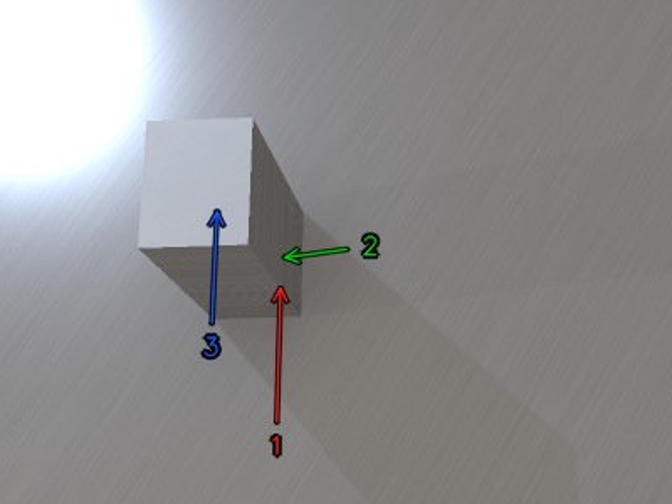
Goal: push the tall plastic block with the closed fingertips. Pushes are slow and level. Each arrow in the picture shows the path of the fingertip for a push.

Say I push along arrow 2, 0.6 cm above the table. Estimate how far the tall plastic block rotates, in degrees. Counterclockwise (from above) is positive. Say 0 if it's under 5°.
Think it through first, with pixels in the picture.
The push goes from [347, 249] to [285, 257].
In the picture, it goes mostly left.
The center of mass is at [231, 227]. Projected to the push's height, it's at [256, 261].
The push's line passes through the center of mass.
Pushing left, through the center of mass, slides it with almost no turn.
Answer: 0
